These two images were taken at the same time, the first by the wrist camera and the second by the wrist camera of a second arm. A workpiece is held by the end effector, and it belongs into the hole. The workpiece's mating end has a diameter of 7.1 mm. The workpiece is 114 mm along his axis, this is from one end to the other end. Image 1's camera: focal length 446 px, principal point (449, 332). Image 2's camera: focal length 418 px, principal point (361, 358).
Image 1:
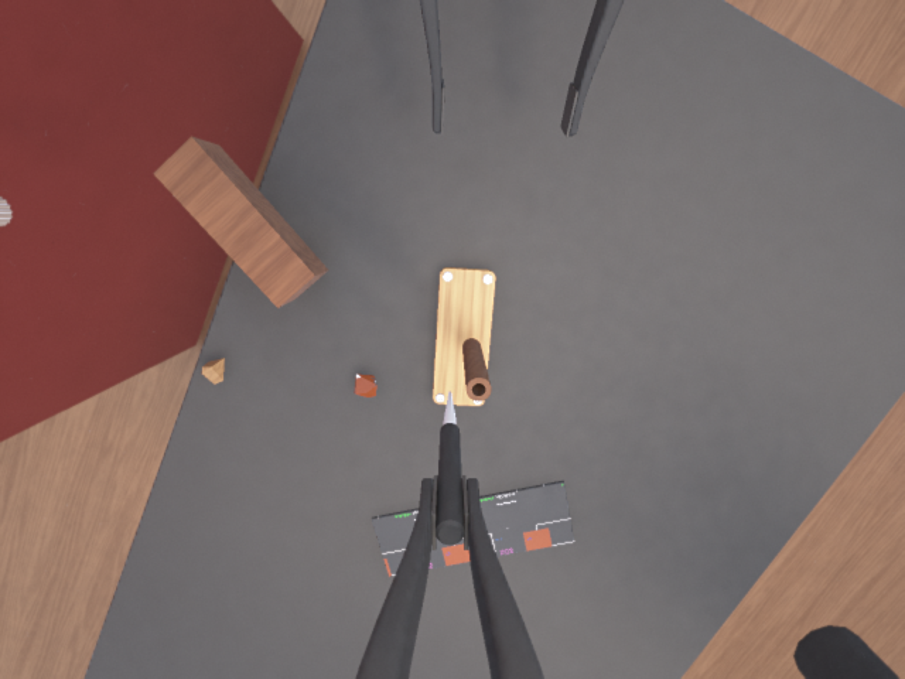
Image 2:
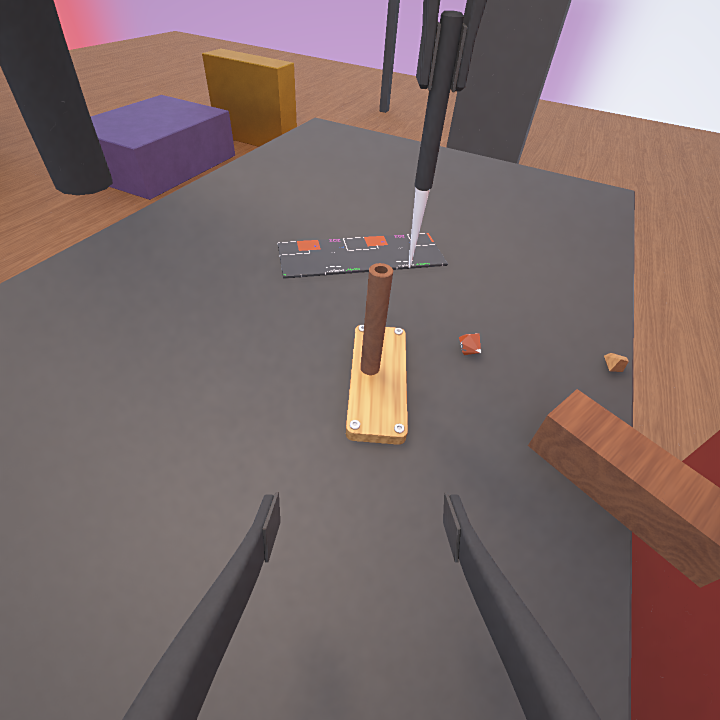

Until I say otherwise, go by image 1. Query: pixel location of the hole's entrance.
(478, 389)
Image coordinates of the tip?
(449, 392)
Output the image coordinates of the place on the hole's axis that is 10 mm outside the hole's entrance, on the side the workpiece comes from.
(480, 396)
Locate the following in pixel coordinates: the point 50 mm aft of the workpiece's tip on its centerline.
(449, 435)
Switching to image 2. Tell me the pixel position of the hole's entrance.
(381, 269)
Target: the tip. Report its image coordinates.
(409, 267)
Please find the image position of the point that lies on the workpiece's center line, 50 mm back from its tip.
(424, 179)
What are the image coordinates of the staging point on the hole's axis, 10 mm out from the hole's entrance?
(383, 254)
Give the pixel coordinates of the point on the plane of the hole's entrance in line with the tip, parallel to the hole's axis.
(408, 270)
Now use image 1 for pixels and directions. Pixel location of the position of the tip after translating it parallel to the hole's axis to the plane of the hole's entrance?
(449, 390)
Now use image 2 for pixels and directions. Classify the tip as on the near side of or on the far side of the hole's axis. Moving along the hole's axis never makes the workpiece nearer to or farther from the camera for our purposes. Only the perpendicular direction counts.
Far side
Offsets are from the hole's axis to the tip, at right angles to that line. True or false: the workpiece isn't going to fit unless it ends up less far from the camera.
True
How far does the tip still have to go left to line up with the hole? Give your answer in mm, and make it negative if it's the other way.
15.7
